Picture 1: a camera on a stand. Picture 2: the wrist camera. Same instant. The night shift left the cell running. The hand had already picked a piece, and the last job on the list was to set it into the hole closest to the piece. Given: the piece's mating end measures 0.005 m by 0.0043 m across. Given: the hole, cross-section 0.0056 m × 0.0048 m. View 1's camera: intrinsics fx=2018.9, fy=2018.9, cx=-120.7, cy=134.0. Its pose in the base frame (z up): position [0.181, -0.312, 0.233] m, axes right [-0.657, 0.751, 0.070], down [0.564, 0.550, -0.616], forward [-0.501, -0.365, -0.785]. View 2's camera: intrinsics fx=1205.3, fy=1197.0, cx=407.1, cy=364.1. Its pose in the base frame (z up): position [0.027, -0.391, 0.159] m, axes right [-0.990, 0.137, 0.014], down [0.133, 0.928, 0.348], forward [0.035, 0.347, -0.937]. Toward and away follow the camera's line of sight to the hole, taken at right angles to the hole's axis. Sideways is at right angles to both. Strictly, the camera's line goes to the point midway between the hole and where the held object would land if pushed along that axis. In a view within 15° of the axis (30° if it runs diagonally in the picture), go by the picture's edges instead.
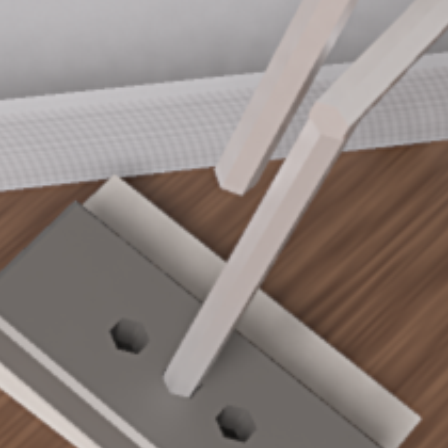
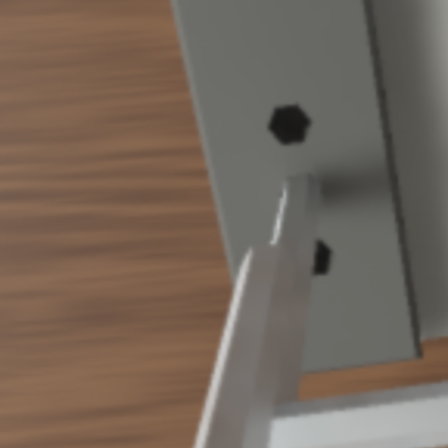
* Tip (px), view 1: (234, 178)
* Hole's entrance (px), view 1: (129, 335)
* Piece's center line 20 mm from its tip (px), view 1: (289, 76)
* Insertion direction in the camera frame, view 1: [-0.15, 0.56, 0.82]
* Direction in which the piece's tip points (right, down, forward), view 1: [-0.15, 0.56, 0.82]
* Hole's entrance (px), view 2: (289, 124)
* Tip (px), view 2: (268, 264)
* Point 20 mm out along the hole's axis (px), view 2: (278, 173)
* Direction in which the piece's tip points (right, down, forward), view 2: [-0.03, -0.44, 0.90]
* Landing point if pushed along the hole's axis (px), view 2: (294, 143)
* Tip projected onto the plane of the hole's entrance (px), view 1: (144, 346)
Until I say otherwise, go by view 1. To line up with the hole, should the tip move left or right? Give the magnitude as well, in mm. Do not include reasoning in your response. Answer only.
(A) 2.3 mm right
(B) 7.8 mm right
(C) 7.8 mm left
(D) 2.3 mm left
D
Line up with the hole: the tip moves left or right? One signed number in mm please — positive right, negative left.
-2.3
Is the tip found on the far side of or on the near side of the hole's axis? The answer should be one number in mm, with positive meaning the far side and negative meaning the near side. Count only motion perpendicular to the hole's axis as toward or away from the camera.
-0.4
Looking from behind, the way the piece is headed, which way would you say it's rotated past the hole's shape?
Clockwise.
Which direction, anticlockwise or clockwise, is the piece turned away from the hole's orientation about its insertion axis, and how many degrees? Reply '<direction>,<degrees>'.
clockwise,6
